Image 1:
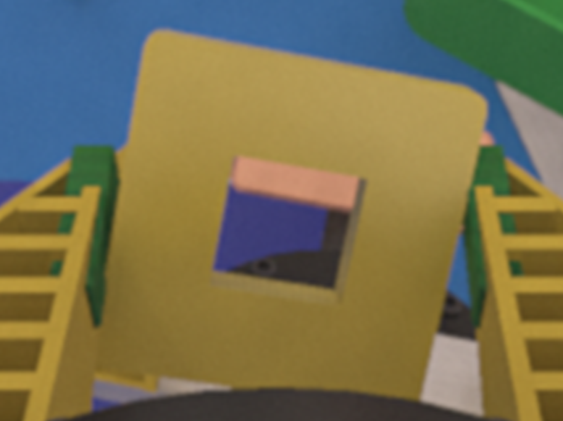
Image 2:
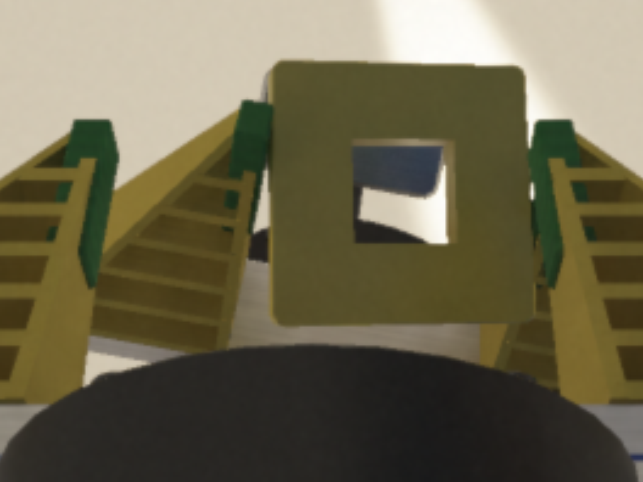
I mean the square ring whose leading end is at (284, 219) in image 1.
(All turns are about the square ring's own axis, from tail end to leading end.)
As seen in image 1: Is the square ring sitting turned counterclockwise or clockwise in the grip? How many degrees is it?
clockwise, 11°
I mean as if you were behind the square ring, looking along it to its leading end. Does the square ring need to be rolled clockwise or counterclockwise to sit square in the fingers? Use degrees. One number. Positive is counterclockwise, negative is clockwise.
11
